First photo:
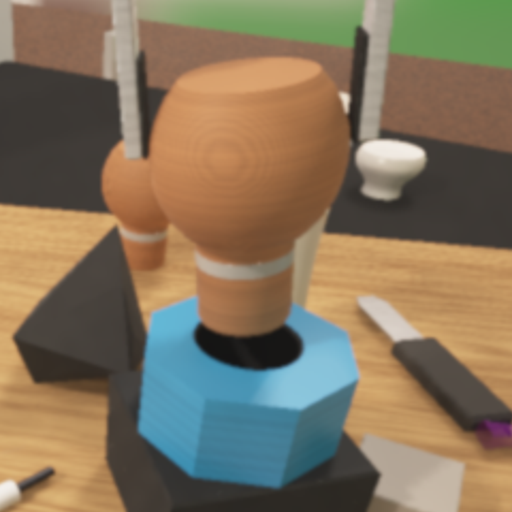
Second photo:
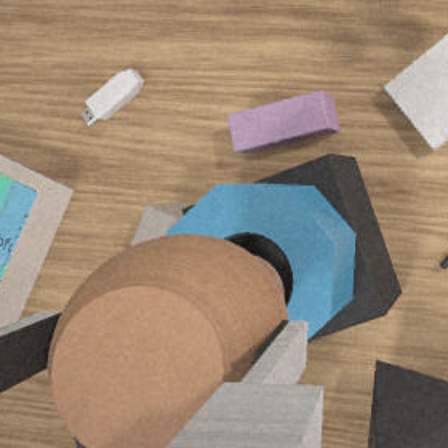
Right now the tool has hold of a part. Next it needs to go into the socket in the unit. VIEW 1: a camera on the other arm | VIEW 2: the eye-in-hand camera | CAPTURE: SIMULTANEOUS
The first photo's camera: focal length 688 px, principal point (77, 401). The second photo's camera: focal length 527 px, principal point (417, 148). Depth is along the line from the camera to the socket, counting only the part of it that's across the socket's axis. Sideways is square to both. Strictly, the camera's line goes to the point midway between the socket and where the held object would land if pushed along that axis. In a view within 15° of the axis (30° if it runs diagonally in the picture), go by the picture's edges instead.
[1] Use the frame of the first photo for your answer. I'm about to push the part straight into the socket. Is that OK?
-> No. Tilt the part's tail end 8° right, pivoting on its tip. Shift the part 2.8 mm right and 2.7 mm to the near side. Then guide it straight in.
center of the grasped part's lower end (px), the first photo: (243, 313)
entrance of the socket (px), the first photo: (248, 339)
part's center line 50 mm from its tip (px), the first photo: (246, 145)
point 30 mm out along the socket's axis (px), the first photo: (265, 248)
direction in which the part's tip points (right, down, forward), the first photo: [0.13, 0.80, 0.59]
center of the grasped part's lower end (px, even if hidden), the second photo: (242, 295)
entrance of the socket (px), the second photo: (246, 281)
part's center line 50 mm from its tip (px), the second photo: (175, 344)
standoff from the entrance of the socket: 7.3 mm
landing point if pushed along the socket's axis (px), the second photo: (252, 290)
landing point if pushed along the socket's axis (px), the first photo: (239, 333)

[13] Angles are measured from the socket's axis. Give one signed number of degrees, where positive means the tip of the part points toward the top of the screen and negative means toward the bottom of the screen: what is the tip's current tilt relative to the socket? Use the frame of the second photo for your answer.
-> 4

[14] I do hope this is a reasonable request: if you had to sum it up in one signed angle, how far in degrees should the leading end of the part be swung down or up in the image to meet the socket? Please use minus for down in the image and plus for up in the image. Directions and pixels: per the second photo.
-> -4°
